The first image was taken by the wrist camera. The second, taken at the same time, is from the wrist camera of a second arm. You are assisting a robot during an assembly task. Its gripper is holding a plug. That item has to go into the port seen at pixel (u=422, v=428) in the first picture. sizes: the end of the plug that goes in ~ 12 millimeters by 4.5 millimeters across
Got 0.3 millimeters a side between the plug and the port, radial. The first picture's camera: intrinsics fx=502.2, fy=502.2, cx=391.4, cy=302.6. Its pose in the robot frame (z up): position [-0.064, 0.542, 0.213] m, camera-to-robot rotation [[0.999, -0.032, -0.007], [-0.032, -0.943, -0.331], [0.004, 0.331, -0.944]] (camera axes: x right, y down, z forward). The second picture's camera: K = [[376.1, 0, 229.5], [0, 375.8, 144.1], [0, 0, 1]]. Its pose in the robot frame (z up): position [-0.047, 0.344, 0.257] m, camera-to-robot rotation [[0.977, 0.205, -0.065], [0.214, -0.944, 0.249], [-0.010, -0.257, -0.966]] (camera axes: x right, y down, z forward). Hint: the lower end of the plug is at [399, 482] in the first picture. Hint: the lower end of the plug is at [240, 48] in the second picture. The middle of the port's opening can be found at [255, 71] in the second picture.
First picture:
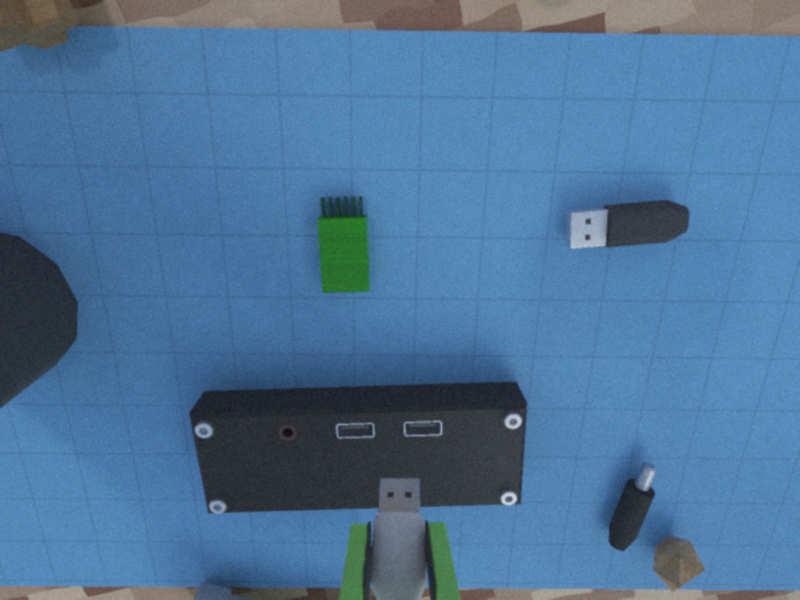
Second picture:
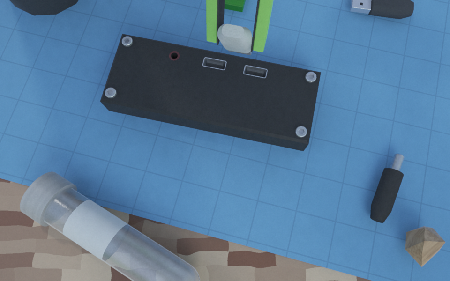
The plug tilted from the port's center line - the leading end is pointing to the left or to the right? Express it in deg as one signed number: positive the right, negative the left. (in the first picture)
3.0
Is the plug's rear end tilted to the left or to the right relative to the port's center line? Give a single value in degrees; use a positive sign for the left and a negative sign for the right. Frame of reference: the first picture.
3.0
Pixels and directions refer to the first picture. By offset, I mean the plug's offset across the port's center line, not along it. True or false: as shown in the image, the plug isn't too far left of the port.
False
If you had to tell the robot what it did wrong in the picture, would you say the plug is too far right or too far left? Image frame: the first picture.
I'd say it's too far left.
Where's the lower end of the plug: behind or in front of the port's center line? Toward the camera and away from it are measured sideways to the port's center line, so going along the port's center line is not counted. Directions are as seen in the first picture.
Behind
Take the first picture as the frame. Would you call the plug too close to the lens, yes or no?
No
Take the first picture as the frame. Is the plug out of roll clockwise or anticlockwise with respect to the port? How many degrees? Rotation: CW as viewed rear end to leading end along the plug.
0.7° clockwise
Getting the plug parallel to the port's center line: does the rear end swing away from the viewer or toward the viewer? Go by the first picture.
Toward
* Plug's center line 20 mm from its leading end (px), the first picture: [398, 546]
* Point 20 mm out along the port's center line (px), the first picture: [426, 464]
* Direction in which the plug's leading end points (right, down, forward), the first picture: [0.03, -0.61, 0.79]
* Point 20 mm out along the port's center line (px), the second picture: [257, 54]
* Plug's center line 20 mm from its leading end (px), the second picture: [236, 39]
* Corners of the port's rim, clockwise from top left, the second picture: [245, 65], [267, 69], [265, 77], [243, 73]
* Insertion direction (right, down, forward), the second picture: [0.01, 0.26, 0.97]
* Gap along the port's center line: 26 mm
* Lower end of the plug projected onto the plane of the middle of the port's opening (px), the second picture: [239, 71]
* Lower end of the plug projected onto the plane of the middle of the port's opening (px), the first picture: [398, 433]
